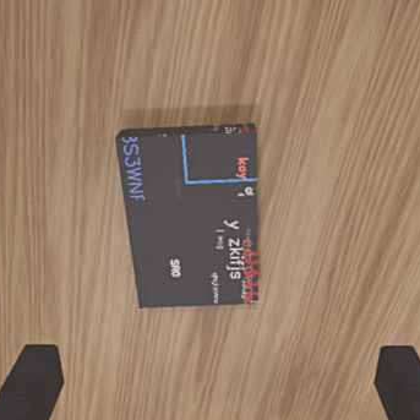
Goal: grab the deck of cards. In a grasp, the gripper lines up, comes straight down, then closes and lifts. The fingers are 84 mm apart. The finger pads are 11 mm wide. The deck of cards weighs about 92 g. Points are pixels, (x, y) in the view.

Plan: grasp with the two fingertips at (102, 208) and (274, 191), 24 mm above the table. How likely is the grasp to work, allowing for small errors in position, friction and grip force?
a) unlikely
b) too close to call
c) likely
a
